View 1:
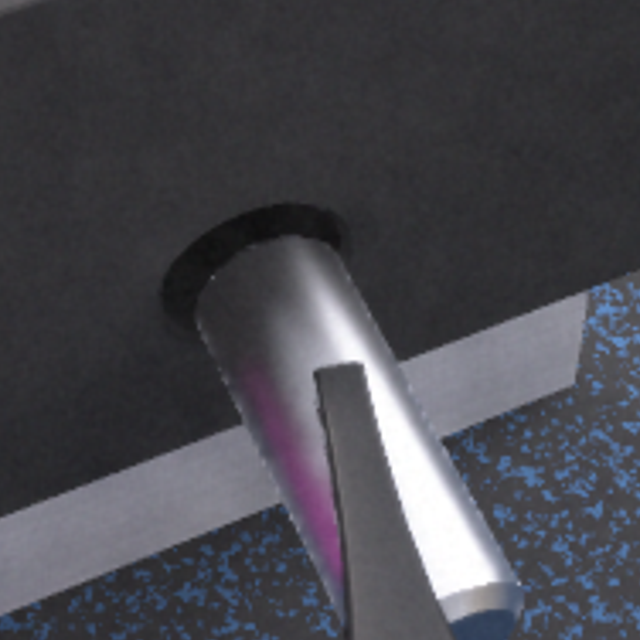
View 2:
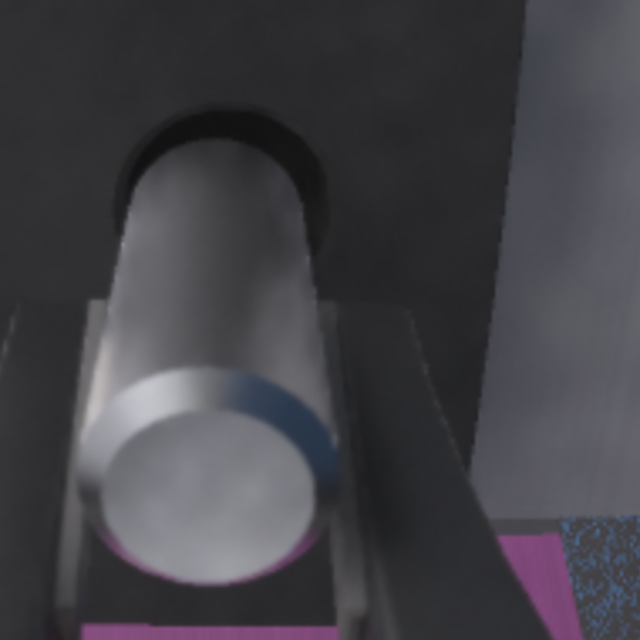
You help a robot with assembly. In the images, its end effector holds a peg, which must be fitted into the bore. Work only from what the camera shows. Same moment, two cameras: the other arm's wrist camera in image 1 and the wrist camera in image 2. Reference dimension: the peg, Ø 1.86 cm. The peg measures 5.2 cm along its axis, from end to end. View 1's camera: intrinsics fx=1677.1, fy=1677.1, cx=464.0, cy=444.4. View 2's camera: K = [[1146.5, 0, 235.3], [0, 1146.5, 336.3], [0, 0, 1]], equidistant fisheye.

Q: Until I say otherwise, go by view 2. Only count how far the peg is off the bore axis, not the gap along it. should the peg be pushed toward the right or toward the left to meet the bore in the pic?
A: toward the right
